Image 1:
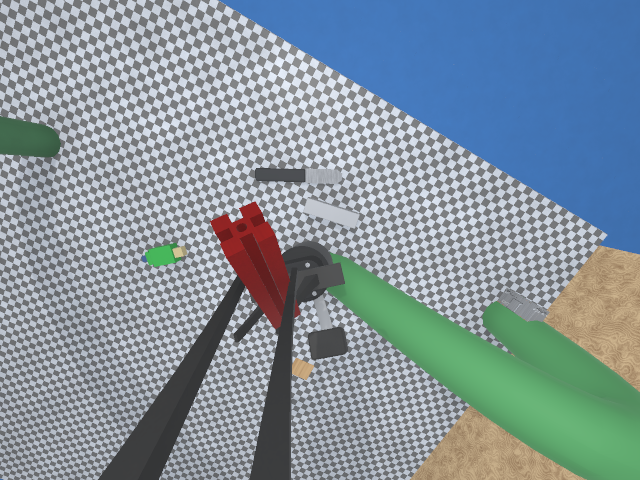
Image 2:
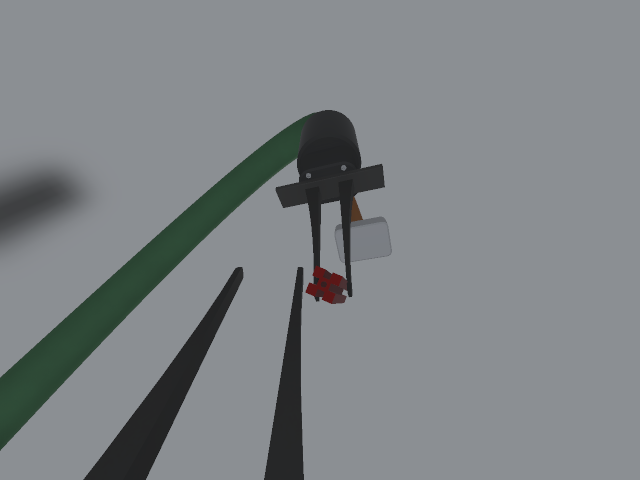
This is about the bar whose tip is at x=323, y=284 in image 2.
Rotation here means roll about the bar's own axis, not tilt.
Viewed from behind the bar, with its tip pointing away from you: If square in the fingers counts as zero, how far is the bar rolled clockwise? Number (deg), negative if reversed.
-30
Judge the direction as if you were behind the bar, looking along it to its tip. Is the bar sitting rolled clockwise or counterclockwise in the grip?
Counterclockwise
